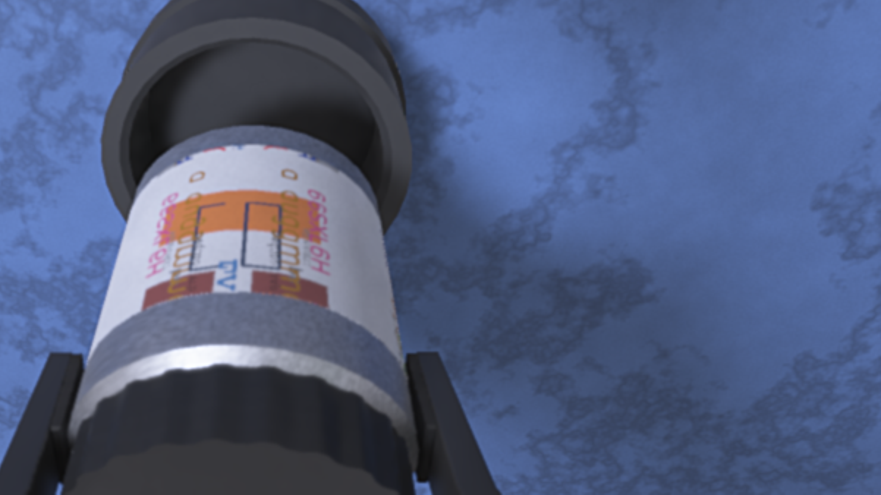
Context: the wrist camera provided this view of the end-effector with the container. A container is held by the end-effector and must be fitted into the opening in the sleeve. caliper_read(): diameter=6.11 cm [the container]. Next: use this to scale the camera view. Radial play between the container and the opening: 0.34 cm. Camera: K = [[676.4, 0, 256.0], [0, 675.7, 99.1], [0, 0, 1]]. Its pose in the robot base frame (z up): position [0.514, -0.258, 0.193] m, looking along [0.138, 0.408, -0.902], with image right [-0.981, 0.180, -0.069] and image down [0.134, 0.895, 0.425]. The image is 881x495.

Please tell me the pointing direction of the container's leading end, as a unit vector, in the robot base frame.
[0.01, -0.13, -0.99]

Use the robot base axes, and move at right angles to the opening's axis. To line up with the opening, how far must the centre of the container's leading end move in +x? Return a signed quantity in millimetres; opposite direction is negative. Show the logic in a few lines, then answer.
Move right ≈ -2.2 mm, along [-0.96, 0.29, 0.00]
Move away from the camera ≈ -7.9 mm, along [0.29, 0.96, 0.00]
x: -2.2 × -0.96 + -7.9 × 0.29 = -0.2 mm
Answer: -0.2

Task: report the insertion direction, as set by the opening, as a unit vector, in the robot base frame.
[0.00, 0.00, -1.00]

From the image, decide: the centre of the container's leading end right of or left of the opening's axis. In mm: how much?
right, 2.2 mm

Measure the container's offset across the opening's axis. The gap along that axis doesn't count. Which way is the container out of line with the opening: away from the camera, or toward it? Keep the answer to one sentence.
It is out of line away from the camera.

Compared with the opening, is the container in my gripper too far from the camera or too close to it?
It's too far from the camera.

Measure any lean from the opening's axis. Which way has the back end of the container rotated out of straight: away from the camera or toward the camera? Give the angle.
Away from the camera, 7°

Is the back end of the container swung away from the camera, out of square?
Yes

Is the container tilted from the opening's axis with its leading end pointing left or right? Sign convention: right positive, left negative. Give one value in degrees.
-2

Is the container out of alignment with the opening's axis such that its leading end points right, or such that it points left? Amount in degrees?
left, 2 degrees

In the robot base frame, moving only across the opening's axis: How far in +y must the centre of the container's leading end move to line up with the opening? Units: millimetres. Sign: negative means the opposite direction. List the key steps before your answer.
Move right ≈ -2.2 mm, along [-0.96, 0.29, 0.00]
Move away from the camera ≈ -7.9 mm, along [0.29, 0.96, 0.00]
y: -2.2 × 0.29 + -7.9 × 0.96 = -8.2 mm
Answer: -8.2
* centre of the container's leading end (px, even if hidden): (255, 221)
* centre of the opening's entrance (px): (254, 166)
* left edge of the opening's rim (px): (127, 149)
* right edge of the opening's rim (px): (381, 182)
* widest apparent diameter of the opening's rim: 257 px
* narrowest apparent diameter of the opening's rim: 221 px
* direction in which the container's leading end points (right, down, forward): [0.04, -0.54, 0.84]
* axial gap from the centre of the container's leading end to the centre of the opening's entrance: 13.1 mm
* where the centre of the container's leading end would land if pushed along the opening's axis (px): (259, 192)
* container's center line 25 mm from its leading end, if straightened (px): (247, 288)
